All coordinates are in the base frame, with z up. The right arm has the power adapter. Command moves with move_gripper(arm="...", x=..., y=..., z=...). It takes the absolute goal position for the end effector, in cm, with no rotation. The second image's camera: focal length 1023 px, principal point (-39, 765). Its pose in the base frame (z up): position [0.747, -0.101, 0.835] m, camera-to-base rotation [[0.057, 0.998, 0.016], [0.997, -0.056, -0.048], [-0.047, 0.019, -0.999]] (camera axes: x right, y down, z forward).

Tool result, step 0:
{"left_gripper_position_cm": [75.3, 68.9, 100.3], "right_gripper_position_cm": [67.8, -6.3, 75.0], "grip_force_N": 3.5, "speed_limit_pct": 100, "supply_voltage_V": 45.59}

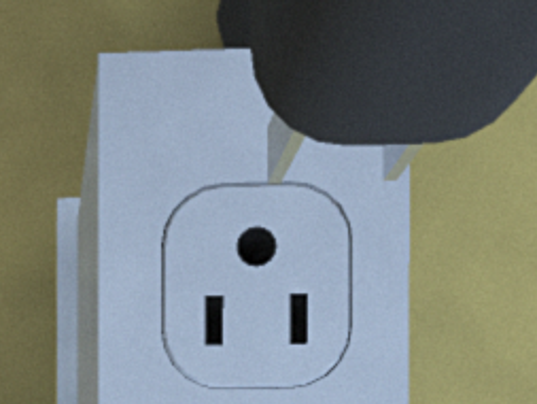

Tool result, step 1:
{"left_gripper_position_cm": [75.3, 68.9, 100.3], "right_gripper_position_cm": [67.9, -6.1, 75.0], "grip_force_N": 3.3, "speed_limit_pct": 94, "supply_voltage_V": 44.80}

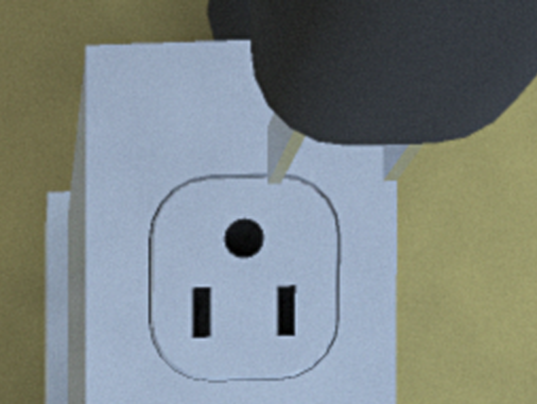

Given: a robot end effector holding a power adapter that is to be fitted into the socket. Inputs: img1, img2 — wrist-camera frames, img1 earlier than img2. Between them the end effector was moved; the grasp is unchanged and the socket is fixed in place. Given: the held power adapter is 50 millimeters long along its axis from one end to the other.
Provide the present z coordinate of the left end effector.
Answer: 100.3
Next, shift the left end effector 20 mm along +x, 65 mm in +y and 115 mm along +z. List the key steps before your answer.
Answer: Now at [75.3, 68.9, 100.3]
Move by [2.0, 6.5, 11.5]
x: 75.3 + 2.0 = 77.3
y: 68.9 + 6.5 = 75.4
z: 100.3 + 11.5 = 111.8
Answer: move_gripper(arm="left", x=77.3, y=75.4, z=111.8)
